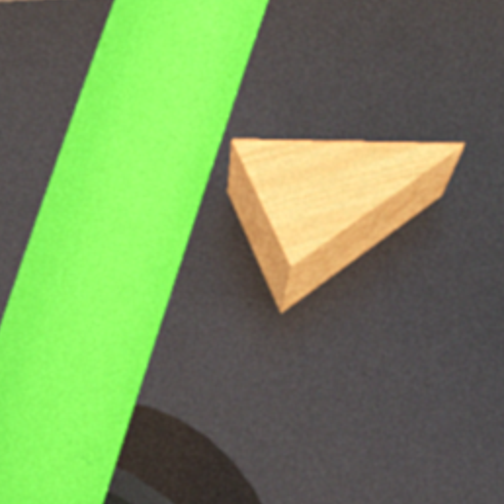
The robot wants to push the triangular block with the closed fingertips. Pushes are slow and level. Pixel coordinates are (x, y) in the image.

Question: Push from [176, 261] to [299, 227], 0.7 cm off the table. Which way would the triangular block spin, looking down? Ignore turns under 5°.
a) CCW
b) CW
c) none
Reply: c
